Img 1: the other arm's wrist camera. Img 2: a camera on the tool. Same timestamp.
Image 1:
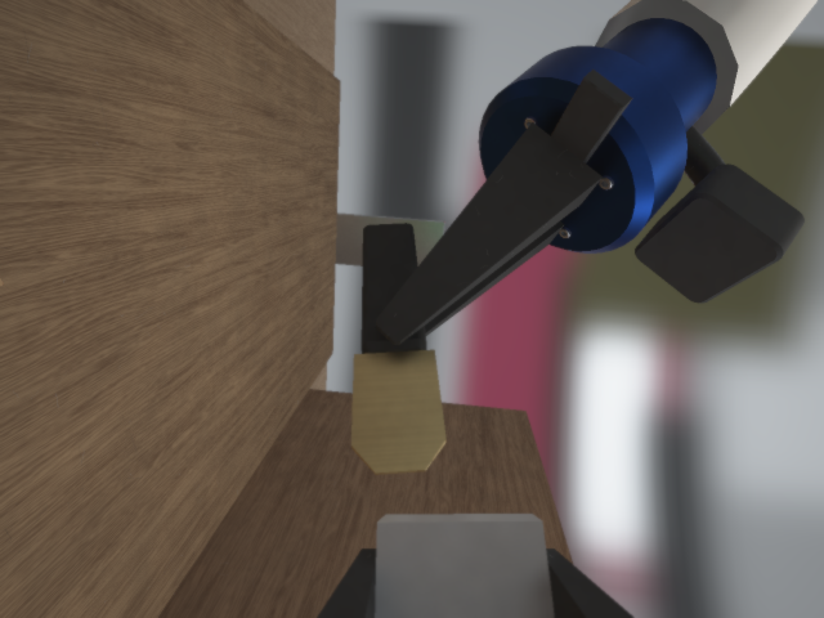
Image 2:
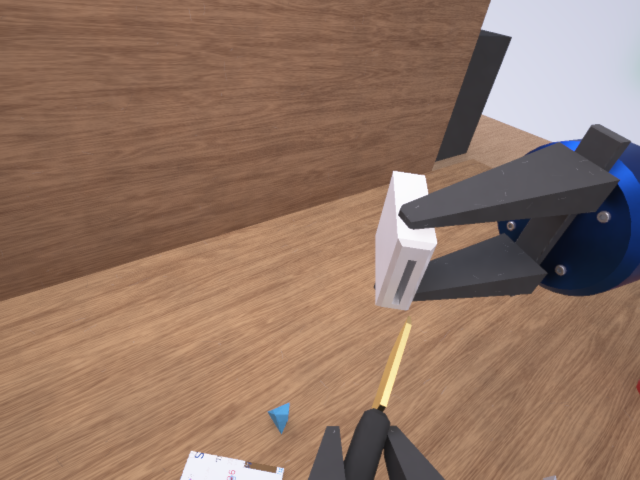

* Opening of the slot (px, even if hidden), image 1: (450, 516)
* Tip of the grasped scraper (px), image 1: (400, 472)
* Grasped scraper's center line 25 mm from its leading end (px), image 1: (396, 391)
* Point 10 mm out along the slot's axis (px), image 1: (448, 474)
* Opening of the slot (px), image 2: (403, 283)
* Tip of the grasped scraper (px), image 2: (405, 324)
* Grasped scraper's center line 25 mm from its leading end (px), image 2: (386, 381)
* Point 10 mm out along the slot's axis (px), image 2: (404, 304)
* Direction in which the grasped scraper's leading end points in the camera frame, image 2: [0.40, -0.63, 0.66]
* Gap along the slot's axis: 9.9 mm
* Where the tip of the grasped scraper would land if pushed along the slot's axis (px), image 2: (403, 304)
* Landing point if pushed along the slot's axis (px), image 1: (400, 515)
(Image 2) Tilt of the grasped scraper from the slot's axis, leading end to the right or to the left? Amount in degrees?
17.7° right
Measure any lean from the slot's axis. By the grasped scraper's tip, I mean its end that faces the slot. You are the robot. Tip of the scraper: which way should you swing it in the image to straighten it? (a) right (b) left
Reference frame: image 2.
b
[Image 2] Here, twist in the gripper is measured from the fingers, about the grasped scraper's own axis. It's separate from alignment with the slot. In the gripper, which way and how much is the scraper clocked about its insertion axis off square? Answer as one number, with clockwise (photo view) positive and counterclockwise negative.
8.0°
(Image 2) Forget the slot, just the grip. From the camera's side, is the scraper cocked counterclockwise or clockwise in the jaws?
clockwise
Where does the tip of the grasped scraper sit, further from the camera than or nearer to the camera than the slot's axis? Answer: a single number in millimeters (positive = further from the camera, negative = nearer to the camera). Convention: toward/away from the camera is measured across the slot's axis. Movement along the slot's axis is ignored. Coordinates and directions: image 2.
12.7
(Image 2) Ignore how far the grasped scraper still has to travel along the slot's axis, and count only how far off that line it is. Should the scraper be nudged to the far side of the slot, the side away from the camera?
No
